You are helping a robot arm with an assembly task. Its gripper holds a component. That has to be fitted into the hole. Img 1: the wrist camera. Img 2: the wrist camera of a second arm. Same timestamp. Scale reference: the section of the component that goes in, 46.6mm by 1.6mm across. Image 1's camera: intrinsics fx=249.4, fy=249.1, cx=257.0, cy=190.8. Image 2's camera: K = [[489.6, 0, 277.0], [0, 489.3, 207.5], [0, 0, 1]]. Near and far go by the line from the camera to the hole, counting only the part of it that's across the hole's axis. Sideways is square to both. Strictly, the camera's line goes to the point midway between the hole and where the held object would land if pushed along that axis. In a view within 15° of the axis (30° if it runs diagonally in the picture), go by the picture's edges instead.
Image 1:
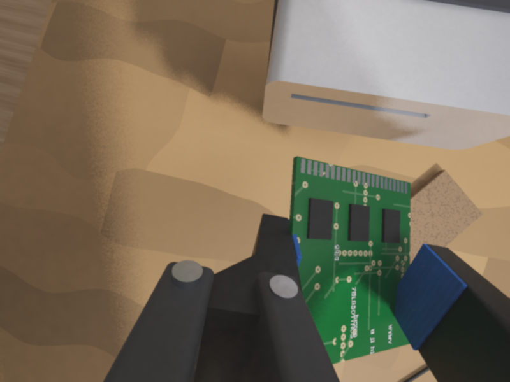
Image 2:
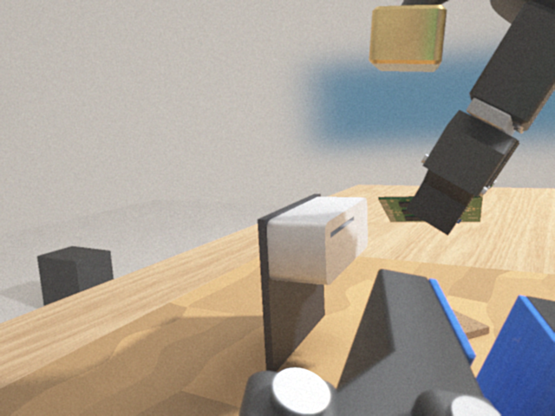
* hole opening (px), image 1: (360, 106)
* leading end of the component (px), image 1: (360, 171)
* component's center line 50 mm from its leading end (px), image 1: (354, 354)
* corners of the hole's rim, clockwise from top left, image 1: (291, 93), (432, 114), (425, 118), (290, 97)
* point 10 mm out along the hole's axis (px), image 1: (357, 134)
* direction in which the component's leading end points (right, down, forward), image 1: [0.08, -0.99, 0.12]
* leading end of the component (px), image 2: (384, 210)
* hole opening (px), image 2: (343, 226)
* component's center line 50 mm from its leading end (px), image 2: (480, 209)
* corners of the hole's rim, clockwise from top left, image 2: (330, 232), (354, 215), (354, 220), (330, 238)
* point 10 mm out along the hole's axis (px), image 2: (359, 226)
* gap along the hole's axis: 25.1 mm
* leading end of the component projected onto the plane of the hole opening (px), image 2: (341, 209)
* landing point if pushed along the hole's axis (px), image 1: (368, 89)
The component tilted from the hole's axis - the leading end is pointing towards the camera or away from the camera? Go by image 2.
towards
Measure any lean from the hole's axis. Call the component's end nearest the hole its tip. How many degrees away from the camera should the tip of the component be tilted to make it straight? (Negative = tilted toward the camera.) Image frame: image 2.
3°
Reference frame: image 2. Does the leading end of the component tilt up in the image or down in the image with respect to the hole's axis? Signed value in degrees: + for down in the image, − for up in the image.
2
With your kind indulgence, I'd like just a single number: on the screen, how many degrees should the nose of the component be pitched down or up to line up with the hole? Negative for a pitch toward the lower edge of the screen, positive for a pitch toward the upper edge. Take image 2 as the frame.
+2°
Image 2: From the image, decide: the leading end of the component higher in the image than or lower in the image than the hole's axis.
higher
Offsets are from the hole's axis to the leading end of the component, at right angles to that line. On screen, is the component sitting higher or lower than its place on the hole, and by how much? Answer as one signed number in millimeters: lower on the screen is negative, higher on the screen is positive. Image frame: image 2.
+10.0 mm
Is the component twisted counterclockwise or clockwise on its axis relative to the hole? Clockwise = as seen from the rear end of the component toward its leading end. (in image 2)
clockwise
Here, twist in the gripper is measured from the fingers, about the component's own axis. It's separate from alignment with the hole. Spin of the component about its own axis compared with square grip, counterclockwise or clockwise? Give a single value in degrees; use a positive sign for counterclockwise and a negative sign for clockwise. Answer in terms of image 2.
-22
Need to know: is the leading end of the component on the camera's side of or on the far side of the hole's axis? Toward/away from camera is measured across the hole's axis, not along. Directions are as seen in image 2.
camera's side
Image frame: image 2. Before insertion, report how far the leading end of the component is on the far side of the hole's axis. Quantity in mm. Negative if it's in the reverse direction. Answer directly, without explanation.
-4.2
